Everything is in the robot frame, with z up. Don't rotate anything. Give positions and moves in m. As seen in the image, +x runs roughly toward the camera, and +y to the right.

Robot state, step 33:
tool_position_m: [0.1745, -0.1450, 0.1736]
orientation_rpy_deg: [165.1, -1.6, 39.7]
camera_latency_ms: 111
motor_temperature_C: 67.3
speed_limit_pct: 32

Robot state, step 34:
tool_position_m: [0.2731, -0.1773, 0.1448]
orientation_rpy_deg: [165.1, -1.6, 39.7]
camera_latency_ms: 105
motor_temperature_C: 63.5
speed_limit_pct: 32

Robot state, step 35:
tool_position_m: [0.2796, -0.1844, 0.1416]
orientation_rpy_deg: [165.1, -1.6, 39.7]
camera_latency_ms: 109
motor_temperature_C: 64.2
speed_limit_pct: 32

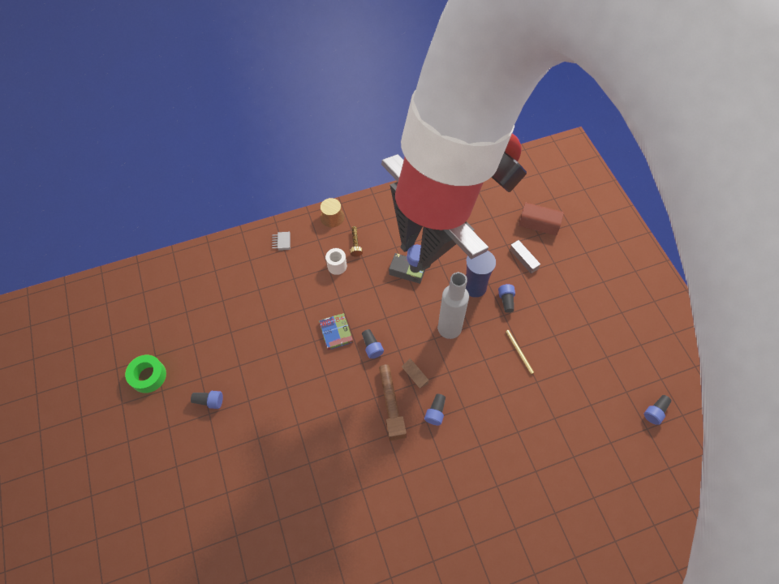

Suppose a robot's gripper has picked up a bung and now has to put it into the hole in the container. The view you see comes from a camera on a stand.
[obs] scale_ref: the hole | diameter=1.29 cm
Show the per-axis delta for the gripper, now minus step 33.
[0.1051, -0.0394, -0.0320]
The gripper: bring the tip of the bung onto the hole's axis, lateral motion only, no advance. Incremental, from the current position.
[0.0039, 0.0409, 0.0000]
